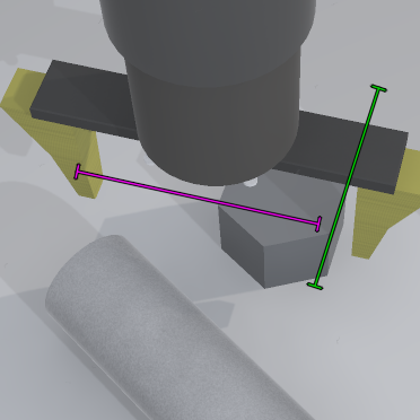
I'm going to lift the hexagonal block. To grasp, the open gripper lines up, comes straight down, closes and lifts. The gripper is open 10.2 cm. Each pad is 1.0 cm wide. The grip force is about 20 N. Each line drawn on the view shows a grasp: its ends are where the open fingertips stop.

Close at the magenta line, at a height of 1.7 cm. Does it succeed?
No
